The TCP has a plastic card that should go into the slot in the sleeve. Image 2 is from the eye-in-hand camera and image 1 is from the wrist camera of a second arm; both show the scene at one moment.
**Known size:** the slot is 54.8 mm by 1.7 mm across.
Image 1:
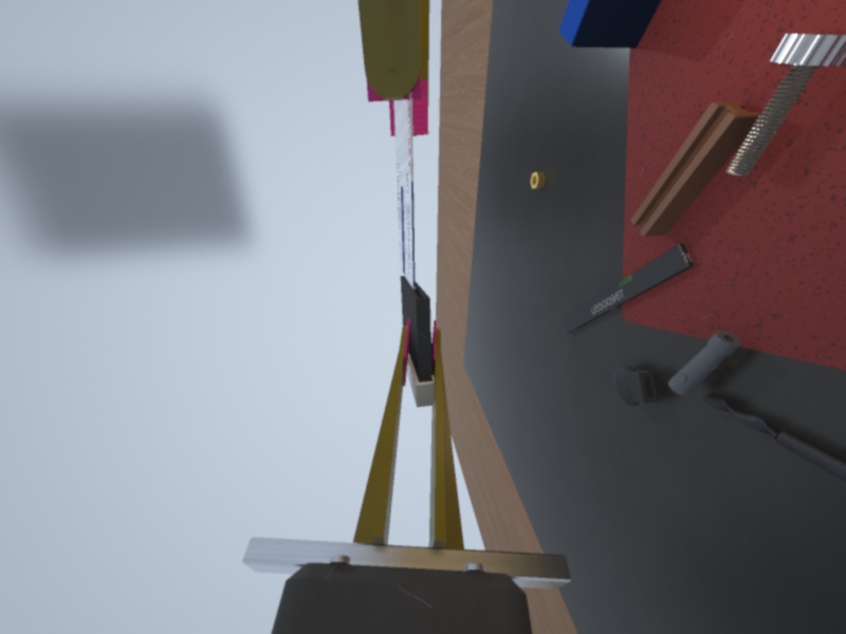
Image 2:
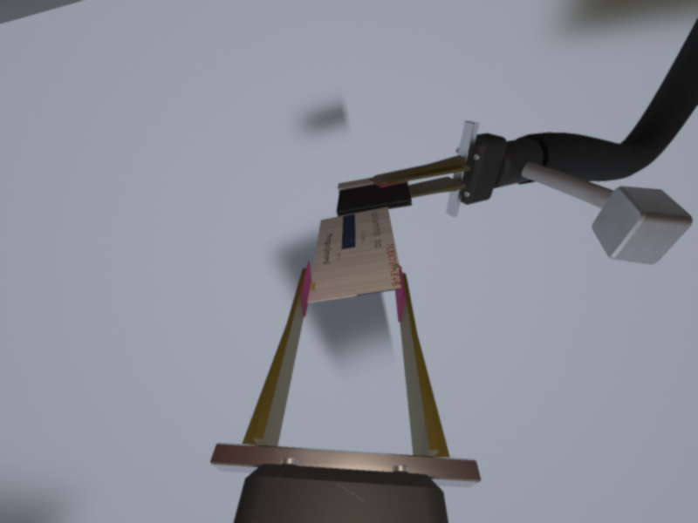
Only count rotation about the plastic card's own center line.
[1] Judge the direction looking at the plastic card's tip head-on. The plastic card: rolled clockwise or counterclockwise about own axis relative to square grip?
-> clockwise
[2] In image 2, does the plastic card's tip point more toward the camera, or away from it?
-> away
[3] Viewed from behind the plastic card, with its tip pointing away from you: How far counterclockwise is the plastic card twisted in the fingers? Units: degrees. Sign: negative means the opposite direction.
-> 14
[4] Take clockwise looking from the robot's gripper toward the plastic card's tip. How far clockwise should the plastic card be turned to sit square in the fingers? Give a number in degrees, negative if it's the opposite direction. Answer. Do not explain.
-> 14
